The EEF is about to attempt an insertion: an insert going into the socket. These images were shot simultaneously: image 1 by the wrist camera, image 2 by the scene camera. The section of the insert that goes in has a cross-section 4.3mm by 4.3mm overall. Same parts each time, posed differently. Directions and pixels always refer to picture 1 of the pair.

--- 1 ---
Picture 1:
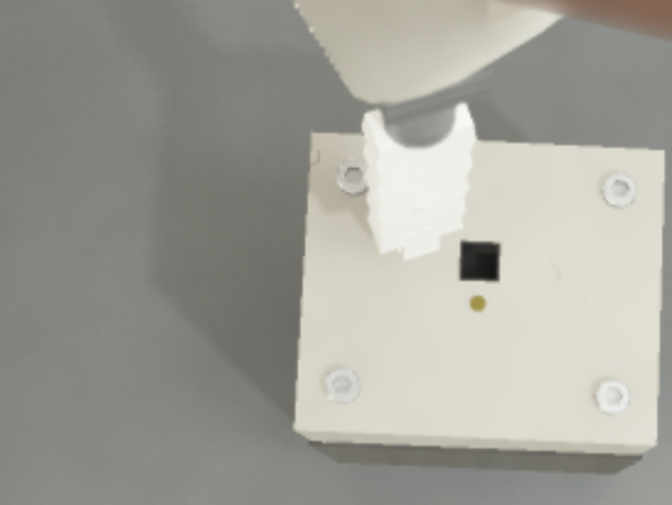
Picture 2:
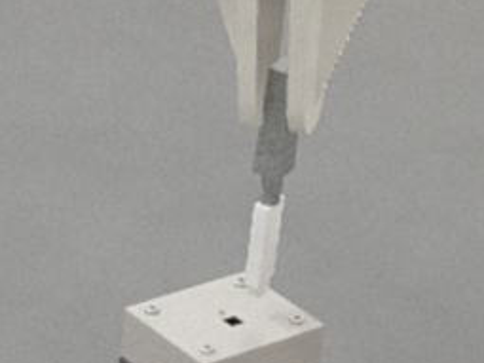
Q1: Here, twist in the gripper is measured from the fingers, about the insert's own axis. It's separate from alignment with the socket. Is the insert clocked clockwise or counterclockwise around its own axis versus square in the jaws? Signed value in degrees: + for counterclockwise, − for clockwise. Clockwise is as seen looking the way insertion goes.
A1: -14
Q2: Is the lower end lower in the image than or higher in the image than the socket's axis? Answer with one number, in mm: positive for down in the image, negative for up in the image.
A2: -0.8
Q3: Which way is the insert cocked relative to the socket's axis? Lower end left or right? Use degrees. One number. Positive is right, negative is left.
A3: -4
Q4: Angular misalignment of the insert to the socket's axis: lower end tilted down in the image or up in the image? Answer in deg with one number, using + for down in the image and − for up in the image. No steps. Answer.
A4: +6
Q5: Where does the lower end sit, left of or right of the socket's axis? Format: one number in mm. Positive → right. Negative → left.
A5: -7.5
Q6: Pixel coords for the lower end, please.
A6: [414, 239]
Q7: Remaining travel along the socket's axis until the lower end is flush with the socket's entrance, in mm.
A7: 7.2 mm

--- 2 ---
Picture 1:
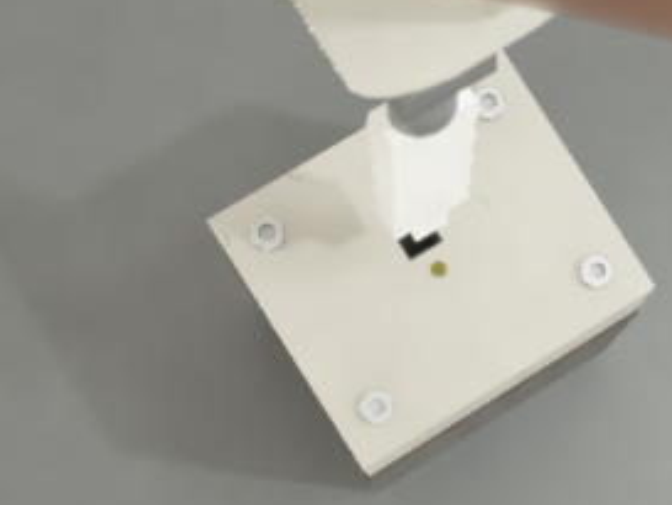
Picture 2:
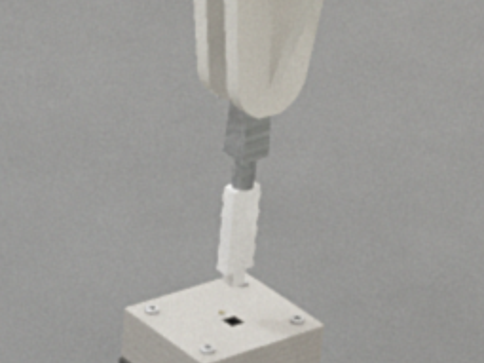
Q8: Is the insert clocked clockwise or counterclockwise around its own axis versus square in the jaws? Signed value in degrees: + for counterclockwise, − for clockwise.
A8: 0
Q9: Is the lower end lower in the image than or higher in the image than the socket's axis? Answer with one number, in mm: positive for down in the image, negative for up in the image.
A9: +0.9
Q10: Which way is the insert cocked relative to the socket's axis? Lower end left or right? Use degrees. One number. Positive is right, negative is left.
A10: 0
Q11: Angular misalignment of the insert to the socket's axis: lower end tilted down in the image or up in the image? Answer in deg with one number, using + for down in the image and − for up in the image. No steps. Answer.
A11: +4
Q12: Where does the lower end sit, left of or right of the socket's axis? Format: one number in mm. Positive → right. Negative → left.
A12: +0.8
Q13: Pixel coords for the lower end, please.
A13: [422, 217]
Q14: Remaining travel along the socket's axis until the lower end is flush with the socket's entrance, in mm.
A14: 11.7 mm

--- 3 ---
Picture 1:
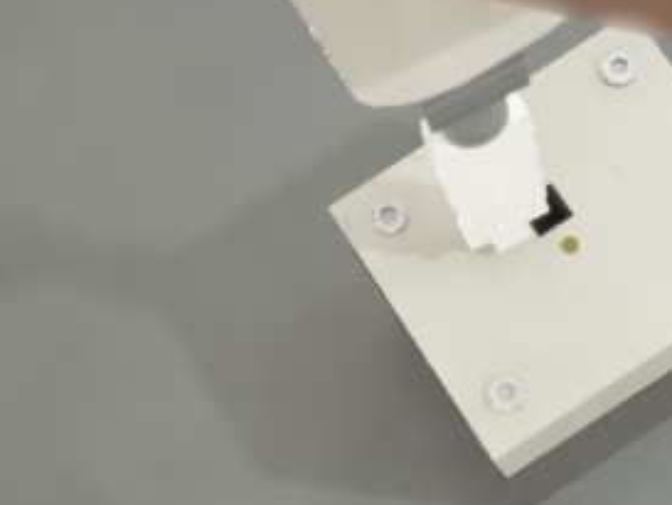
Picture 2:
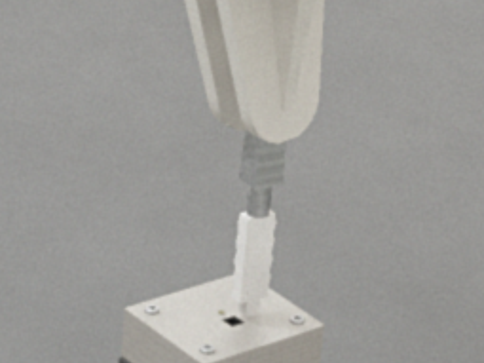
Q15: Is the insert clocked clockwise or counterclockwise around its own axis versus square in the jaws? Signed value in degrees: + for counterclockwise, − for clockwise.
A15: -6
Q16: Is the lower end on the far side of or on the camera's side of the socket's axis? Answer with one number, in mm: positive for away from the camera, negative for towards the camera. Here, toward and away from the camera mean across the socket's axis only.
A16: -1.6
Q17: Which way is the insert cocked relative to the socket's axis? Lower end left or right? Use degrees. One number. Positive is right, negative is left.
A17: 0
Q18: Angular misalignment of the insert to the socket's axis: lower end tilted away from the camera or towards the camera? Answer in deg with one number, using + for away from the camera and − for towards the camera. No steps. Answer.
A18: 0
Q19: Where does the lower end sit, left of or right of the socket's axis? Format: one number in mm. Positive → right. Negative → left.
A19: -4.9
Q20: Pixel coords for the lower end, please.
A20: [506, 229]
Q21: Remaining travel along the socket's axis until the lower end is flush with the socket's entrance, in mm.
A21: 1.4 mm

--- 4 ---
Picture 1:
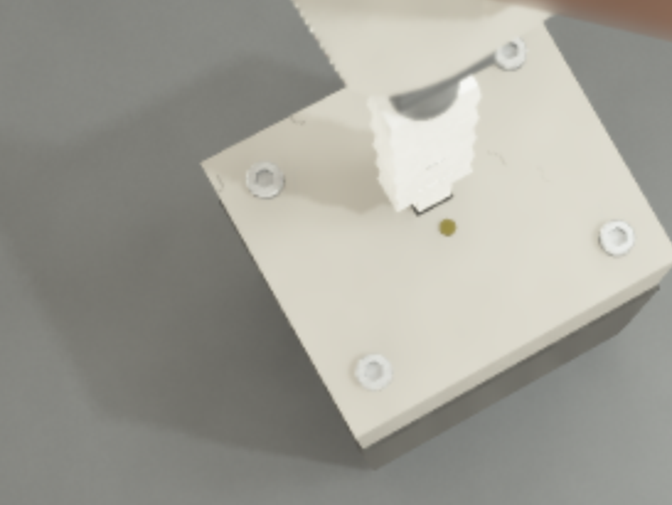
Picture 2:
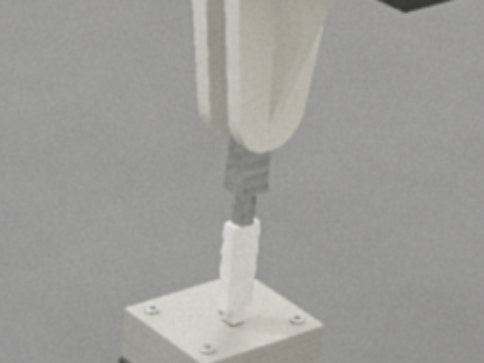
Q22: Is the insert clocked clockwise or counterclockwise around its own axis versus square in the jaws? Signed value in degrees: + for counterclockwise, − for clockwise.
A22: -3
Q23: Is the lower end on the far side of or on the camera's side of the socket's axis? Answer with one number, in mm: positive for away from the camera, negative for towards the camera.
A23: 0.0
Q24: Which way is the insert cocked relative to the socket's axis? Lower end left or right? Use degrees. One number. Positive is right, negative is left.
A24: 0
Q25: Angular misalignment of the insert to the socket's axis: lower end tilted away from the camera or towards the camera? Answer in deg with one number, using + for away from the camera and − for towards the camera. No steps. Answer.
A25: 0
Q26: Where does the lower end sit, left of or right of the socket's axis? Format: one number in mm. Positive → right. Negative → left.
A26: 0.0
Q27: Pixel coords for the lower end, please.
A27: [425, 188]
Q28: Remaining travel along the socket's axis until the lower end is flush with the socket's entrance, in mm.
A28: 0.2 mm

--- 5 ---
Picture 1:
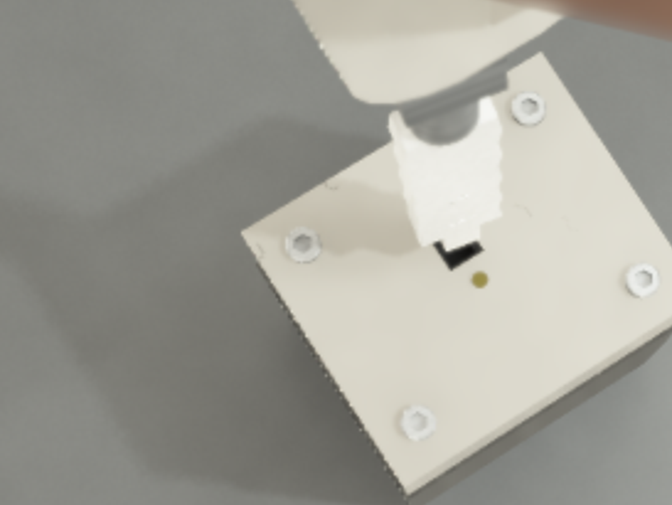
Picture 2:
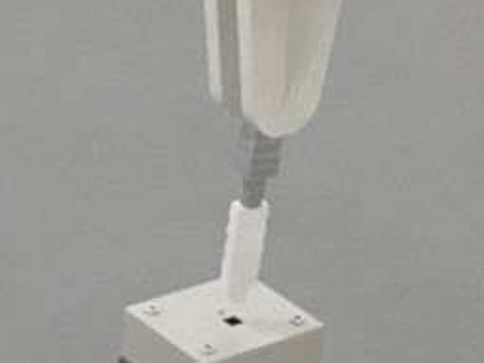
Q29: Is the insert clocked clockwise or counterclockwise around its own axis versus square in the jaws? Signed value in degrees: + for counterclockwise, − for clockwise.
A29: -11
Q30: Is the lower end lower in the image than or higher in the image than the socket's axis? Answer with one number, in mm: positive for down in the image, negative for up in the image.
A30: 0.0
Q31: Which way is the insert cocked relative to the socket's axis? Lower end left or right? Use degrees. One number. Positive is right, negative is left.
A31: +3
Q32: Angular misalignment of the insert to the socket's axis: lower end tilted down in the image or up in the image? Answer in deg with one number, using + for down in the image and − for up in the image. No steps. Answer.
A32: +4
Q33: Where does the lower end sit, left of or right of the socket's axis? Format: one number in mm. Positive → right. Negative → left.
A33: -0.1
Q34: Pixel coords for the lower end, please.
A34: [456, 229]
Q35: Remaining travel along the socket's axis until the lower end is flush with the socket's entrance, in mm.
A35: 6.9 mm
